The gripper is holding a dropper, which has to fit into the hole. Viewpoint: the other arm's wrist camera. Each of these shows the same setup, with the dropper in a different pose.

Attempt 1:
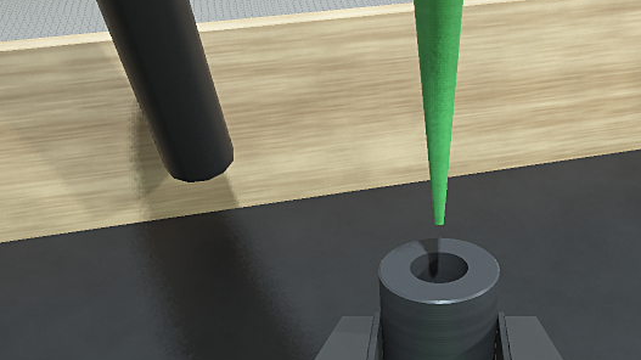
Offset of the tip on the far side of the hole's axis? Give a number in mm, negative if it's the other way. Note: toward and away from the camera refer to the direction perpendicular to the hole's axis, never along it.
0.0

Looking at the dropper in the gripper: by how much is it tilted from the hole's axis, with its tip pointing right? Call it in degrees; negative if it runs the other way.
0.0
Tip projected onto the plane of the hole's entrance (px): (439, 267)
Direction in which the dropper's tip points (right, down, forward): [0.00, 0.83, 0.55]

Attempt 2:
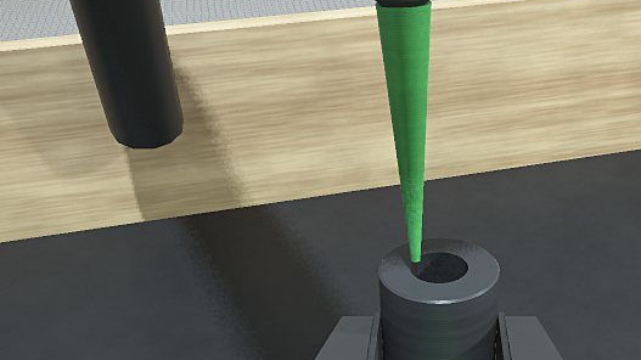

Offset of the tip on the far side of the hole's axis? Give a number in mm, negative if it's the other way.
-2.1

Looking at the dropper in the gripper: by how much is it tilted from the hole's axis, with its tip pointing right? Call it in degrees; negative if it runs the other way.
1.3
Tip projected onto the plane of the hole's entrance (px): (415, 273)
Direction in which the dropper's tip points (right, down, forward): [0.02, 0.86, 0.51]

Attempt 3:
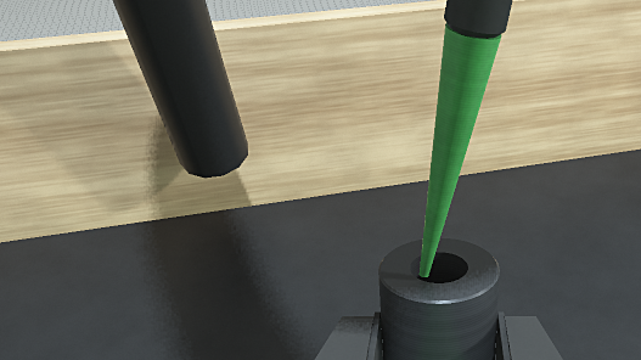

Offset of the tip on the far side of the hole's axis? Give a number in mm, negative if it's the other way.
-3.9

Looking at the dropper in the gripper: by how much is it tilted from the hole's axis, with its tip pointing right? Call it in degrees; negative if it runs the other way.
-10.3
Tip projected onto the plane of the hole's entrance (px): (423, 278)
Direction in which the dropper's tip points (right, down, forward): [-0.18, 0.81, 0.56]

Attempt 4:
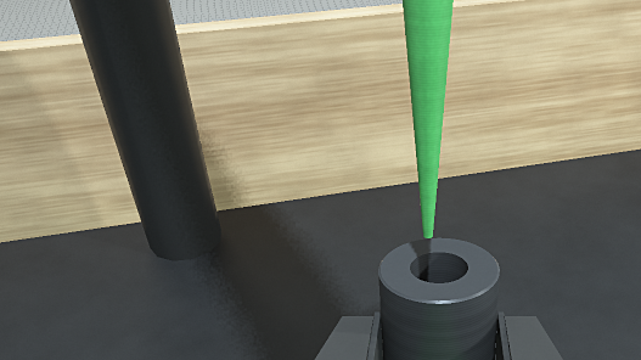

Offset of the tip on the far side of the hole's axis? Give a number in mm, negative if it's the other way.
-1.0

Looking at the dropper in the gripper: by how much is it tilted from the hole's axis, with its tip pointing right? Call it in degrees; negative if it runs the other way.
-0.5
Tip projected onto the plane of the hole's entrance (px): (428, 270)
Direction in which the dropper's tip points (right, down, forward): [-0.01, 0.87, 0.49]

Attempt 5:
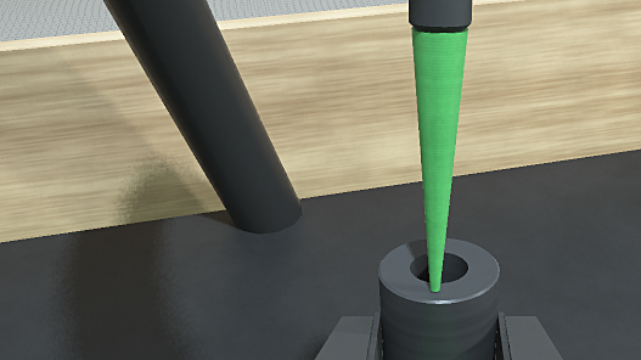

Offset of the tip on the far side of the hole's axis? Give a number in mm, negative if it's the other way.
-7.8

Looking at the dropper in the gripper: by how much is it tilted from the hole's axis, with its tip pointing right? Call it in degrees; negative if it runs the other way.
-1.2
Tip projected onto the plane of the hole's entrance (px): (435, 290)
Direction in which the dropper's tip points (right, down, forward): [-0.02, 0.88, 0.47]

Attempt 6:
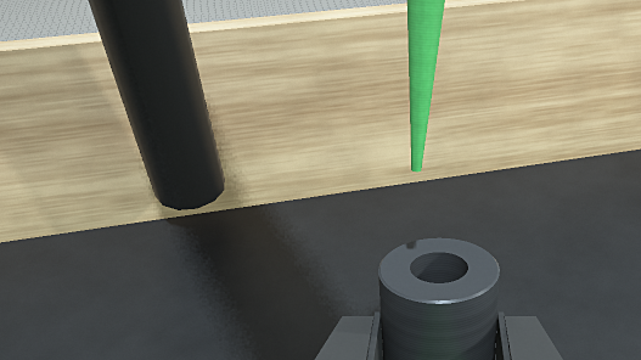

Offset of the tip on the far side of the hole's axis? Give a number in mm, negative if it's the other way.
-0.5

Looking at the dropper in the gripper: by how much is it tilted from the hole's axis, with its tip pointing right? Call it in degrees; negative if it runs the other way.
-4.2
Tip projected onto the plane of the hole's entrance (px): (418, 268)
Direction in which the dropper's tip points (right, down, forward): [-0.07, 0.90, 0.44]

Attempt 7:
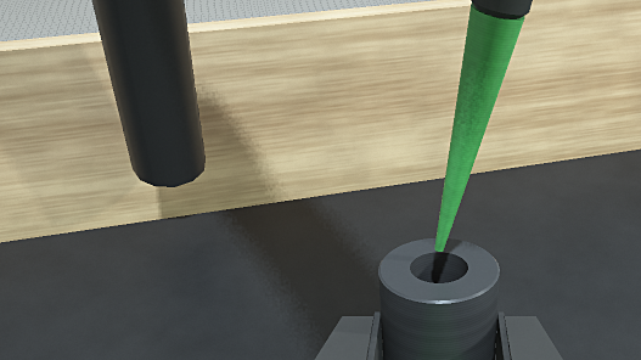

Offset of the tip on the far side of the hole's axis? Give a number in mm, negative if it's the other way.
2.2

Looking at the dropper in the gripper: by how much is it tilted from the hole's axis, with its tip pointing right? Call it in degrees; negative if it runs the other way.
-11.8
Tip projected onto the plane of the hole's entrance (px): (439, 261)
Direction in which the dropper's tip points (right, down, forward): [-0.21, 0.80, 0.57]

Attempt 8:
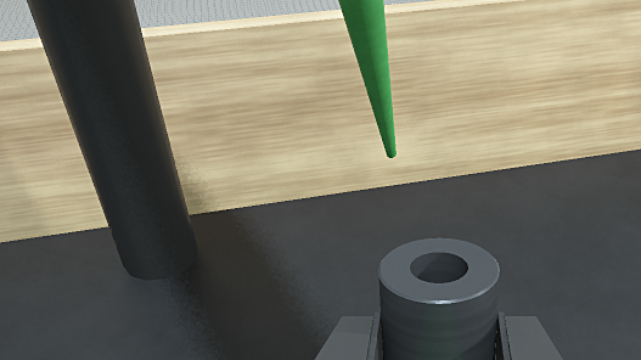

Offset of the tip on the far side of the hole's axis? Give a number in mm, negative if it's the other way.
3.0

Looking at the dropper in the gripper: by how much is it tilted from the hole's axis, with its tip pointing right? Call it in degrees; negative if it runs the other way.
5.8
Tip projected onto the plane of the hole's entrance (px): (395, 259)
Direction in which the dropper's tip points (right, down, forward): [0.09, 0.59, 0.80]
